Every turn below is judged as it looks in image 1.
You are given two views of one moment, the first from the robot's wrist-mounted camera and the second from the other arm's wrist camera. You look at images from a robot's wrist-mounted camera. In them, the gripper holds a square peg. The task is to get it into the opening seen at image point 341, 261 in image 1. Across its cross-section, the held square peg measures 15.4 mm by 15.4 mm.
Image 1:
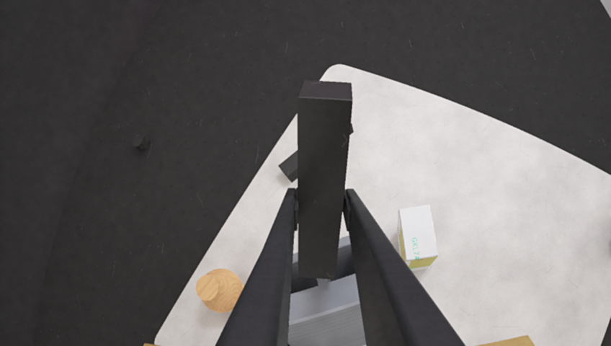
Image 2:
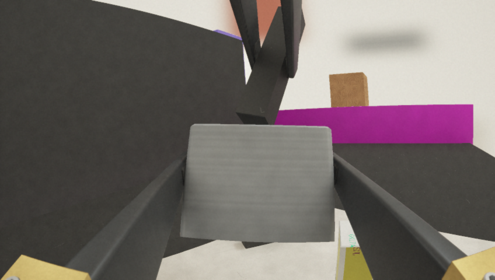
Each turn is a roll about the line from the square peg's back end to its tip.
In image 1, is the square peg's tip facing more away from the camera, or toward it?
away
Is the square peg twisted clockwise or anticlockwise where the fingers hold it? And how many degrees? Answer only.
clockwise, 5 degrees
